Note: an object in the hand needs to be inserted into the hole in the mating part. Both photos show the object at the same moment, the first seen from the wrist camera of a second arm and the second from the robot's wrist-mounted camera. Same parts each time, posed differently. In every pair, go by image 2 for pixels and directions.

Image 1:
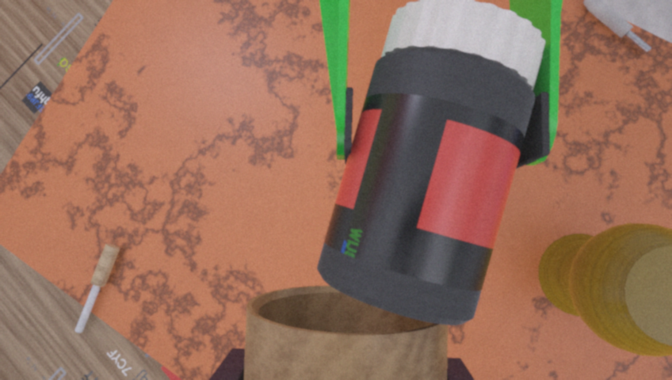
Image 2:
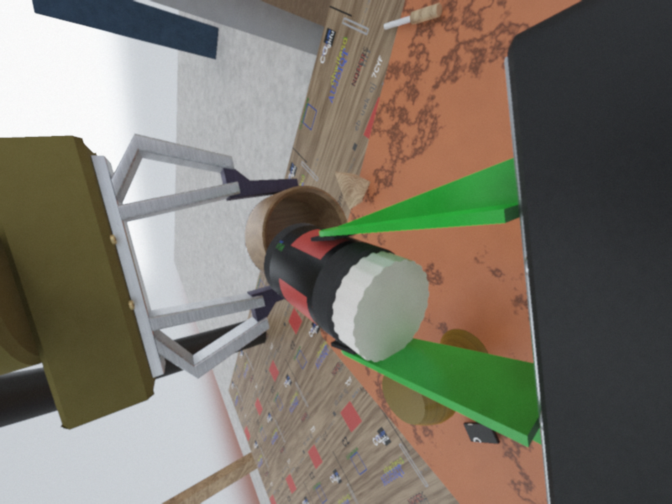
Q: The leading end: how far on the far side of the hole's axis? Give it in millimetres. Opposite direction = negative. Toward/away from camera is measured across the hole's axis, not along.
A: -11.0
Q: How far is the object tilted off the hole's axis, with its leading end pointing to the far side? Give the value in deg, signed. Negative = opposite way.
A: -3
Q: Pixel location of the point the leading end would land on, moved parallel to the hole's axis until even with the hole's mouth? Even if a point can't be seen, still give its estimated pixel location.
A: (293, 259)
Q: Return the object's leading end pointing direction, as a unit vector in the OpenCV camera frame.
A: [-0.59, -0.25, 0.77]

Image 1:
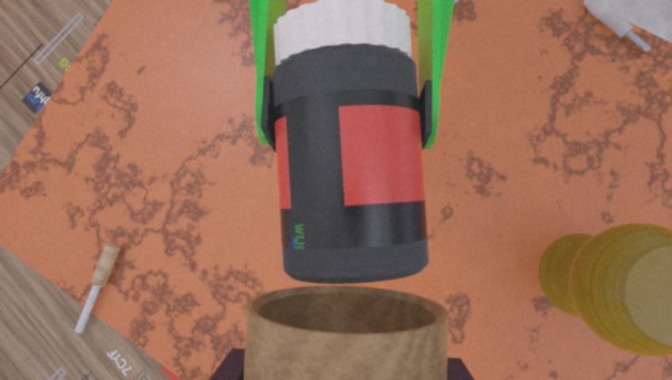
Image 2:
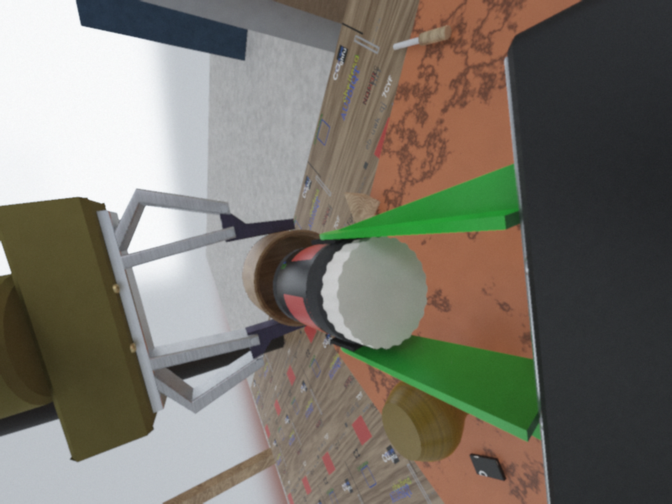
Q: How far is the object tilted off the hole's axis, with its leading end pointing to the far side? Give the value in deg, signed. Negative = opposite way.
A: 3
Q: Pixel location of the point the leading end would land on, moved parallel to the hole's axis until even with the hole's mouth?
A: (301, 282)
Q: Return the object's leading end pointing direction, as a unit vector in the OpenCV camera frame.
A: [-0.47, 0.06, 0.88]

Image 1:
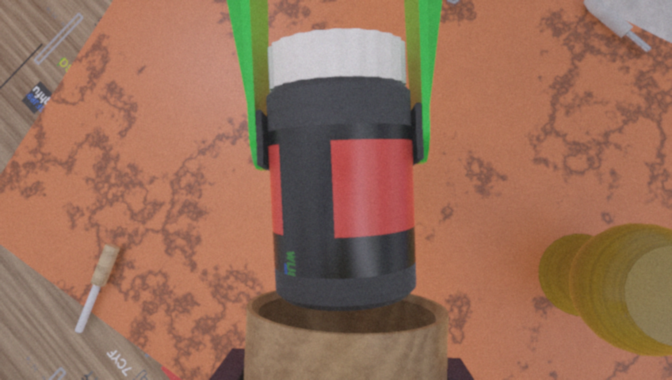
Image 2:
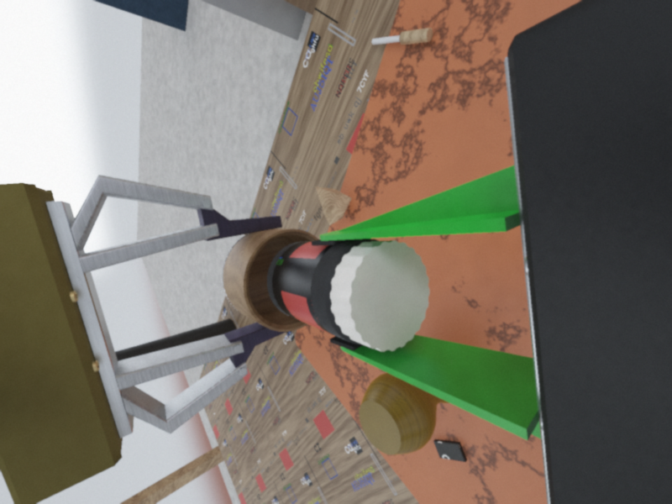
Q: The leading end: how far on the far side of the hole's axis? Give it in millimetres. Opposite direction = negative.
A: 2.8
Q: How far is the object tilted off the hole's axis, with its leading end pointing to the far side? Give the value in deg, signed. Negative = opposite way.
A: 6
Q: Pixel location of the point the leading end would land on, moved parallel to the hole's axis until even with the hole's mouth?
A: (298, 278)
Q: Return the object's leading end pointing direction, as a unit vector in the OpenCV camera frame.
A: [-0.56, -0.01, 0.83]

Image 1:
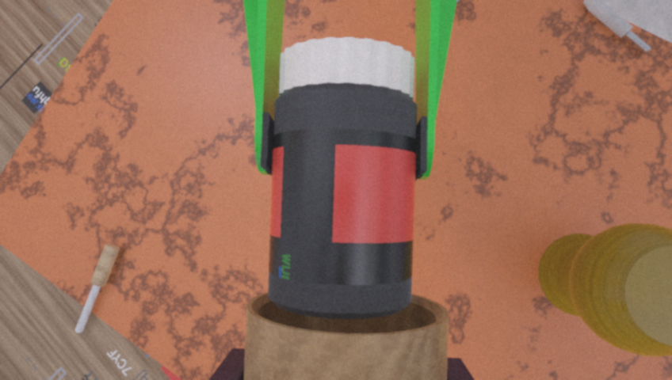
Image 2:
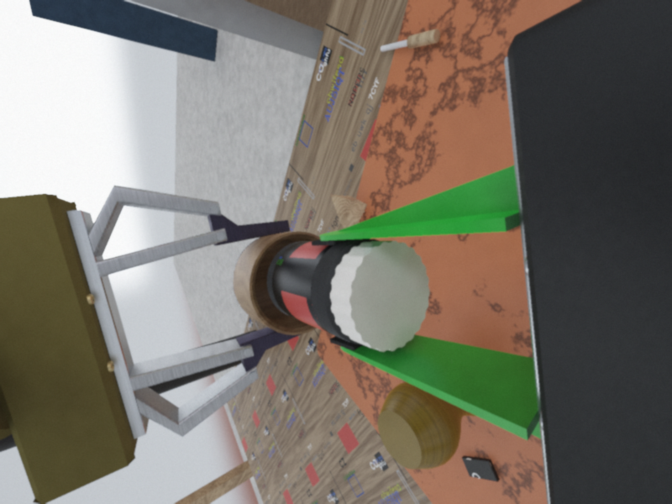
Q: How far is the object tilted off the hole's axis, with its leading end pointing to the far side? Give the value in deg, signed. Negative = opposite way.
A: 0
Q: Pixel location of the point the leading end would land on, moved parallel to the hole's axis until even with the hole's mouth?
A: (300, 278)
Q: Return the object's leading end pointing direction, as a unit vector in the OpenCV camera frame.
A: [-0.56, -0.01, 0.83]

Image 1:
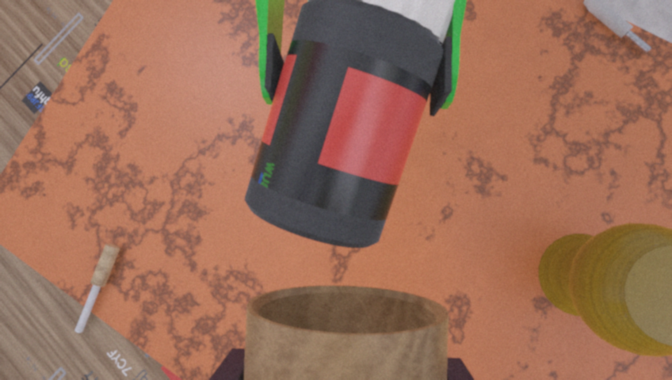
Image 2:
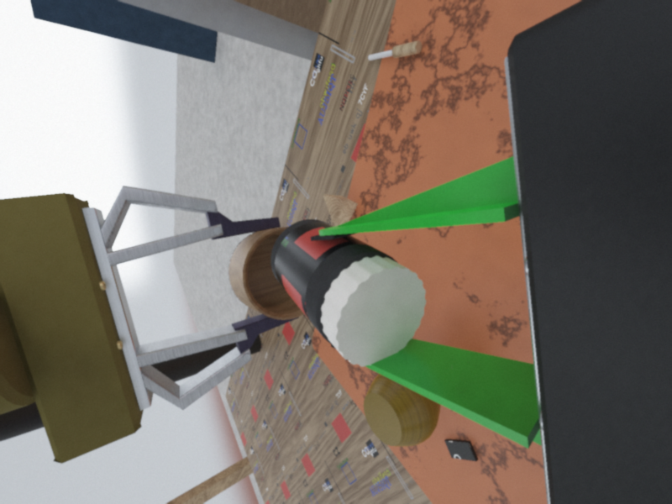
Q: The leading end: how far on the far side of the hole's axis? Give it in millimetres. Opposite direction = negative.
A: -1.8
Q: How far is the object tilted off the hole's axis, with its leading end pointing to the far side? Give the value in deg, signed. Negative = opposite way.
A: 2
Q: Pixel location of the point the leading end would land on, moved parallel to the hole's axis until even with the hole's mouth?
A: (288, 254)
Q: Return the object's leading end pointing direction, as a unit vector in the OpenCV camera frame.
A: [-0.47, -0.31, 0.82]

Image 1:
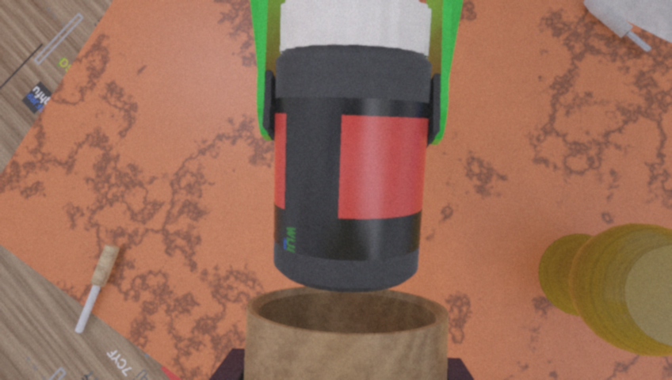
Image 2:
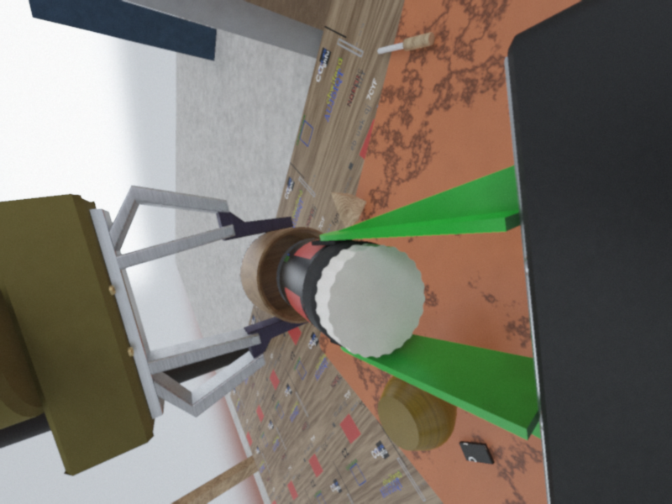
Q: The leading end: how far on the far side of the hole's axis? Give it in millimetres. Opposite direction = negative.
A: -0.4
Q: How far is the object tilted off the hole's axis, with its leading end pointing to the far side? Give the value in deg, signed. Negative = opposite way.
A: 9
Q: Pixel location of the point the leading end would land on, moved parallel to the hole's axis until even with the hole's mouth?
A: (303, 273)
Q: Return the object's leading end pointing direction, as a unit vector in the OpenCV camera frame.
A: [-0.40, -0.06, 0.91]
